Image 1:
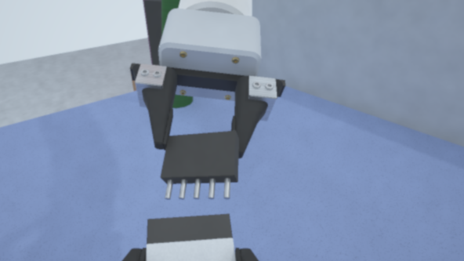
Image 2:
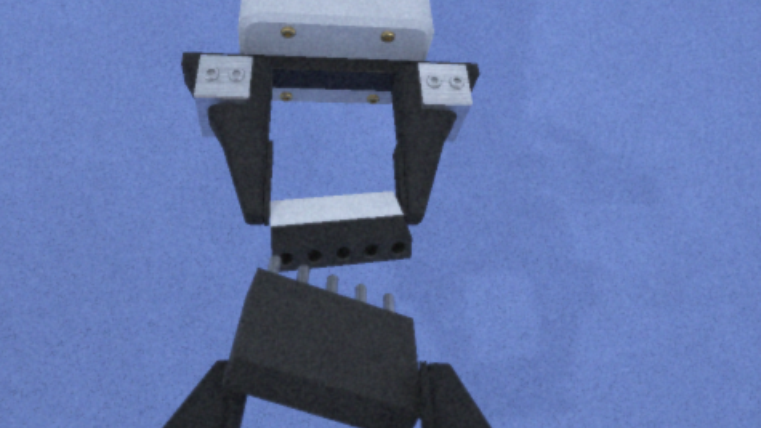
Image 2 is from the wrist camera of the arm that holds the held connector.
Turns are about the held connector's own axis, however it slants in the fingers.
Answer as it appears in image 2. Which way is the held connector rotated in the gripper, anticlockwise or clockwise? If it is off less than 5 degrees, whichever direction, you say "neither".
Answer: clockwise
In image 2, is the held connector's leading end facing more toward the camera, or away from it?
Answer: away
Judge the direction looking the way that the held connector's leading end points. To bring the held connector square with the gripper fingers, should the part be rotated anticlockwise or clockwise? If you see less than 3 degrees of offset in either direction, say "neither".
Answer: anticlockwise
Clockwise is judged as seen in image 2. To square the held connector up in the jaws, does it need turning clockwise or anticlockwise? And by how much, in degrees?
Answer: 21 degrees anticlockwise
